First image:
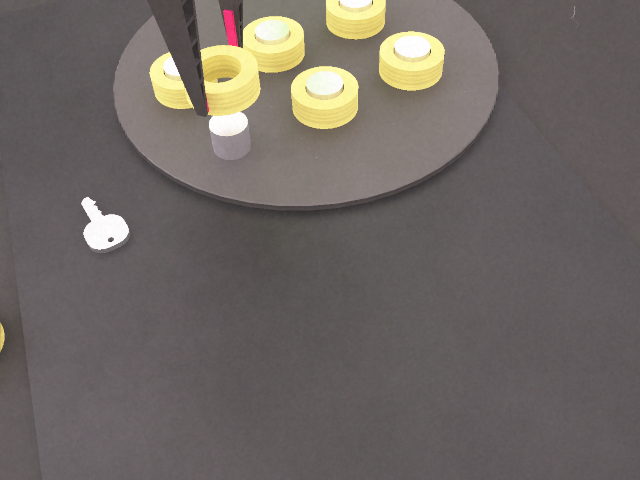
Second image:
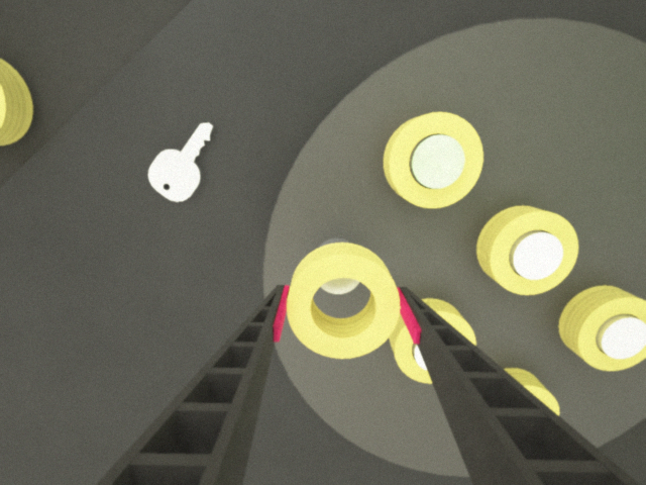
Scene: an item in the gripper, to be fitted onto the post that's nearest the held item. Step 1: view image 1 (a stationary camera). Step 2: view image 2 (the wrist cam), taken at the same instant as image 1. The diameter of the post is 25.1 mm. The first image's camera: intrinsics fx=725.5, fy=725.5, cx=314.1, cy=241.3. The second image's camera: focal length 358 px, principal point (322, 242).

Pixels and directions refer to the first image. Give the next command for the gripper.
It's lined up and straight, so slide it straight on.
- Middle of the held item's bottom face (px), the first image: (223, 91)
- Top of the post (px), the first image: (228, 122)
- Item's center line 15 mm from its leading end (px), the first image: (219, 71)
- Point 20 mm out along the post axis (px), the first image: (224, 98)
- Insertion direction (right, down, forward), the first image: [0.04, 0.63, 0.77]
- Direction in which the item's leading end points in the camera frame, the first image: [0.04, 0.62, 0.78]
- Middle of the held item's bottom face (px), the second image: (341, 291)
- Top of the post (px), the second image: (338, 271)
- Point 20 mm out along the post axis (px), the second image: (340, 286)
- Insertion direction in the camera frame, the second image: [0.00, -0.26, 0.96]
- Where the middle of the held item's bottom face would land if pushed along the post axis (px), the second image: (338, 272)
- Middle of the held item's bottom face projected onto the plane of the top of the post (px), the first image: (228, 122)

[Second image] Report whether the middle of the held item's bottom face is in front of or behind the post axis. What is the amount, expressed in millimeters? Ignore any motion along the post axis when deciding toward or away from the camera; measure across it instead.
Behind, 0.3 mm
